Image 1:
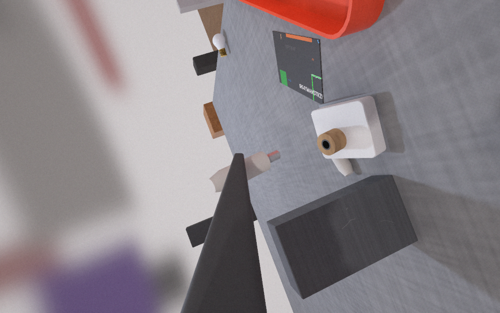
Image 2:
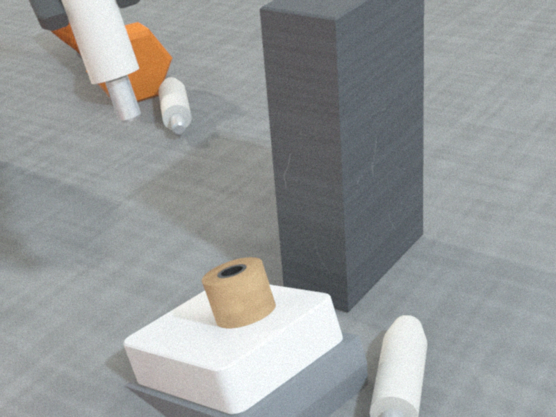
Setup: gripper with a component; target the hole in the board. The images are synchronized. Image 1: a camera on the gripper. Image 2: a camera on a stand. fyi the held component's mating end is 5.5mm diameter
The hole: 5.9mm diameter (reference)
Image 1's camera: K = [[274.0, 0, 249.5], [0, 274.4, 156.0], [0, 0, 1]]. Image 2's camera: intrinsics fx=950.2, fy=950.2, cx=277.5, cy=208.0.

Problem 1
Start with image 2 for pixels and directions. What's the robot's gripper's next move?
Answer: Shift the component 11.2 mm right and 0.6 mm away from the camera. Then slide it straight in.
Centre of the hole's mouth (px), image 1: [325, 144]
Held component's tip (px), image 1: [278, 153]
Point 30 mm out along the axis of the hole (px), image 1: [294, 160]
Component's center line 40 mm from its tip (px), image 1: [220, 181]
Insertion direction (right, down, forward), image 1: [0.80, -0.36, 0.48]
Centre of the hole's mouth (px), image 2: [231, 271]
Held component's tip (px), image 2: [130, 120]
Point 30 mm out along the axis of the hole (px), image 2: [194, 160]
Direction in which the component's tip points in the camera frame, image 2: [0.29, 0.91, 0.29]
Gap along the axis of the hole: 44.4 mm
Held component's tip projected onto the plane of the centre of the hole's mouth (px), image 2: [189, 286]
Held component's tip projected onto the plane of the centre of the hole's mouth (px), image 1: [328, 130]
